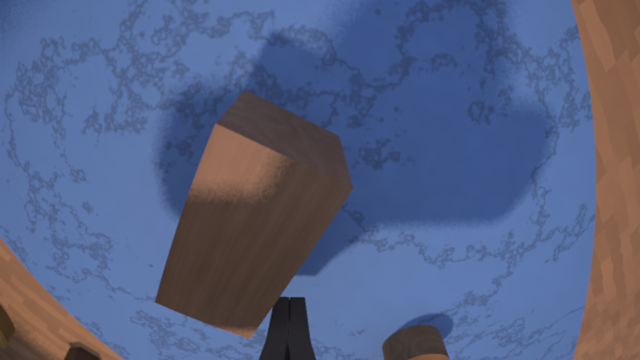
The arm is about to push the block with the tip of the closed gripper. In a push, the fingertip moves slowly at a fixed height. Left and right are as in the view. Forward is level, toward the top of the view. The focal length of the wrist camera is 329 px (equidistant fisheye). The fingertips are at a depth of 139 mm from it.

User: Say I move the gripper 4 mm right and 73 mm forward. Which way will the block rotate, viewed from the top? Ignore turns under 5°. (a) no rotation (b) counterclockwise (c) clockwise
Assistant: b

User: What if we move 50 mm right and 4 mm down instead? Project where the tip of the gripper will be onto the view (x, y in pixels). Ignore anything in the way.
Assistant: (397, 300)
